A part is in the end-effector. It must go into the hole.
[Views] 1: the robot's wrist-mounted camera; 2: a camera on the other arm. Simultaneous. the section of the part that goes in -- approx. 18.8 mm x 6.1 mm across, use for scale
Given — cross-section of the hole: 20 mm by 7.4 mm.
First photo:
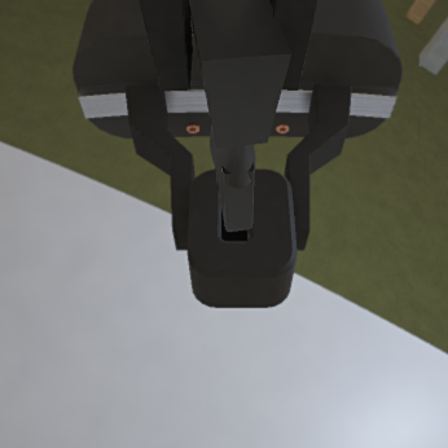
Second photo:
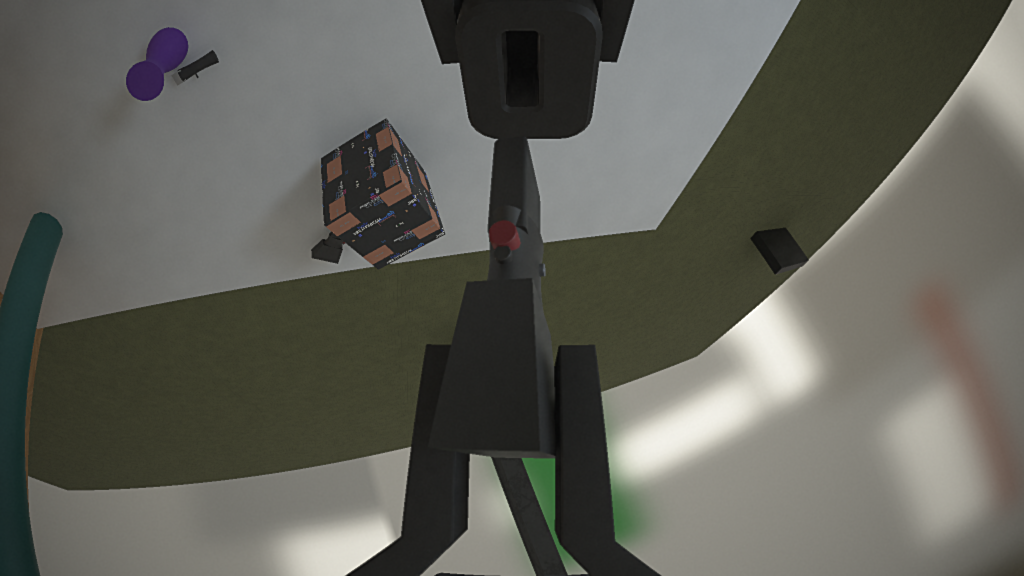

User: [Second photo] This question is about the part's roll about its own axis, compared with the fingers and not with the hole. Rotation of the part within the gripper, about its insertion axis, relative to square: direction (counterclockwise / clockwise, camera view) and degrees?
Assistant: counterclockwise, 8°
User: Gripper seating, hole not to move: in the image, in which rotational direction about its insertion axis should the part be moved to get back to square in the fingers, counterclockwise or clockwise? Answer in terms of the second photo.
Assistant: Clockwise
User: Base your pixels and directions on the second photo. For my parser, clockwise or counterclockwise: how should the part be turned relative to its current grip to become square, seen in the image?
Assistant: clockwise
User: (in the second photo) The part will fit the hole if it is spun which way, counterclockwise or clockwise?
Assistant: clockwise
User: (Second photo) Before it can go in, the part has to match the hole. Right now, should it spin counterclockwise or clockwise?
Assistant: clockwise
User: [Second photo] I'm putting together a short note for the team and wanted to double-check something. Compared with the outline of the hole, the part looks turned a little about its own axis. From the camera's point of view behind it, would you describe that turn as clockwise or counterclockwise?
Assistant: Counterclockwise
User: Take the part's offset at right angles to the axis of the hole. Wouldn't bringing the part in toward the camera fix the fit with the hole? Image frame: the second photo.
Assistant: Yes
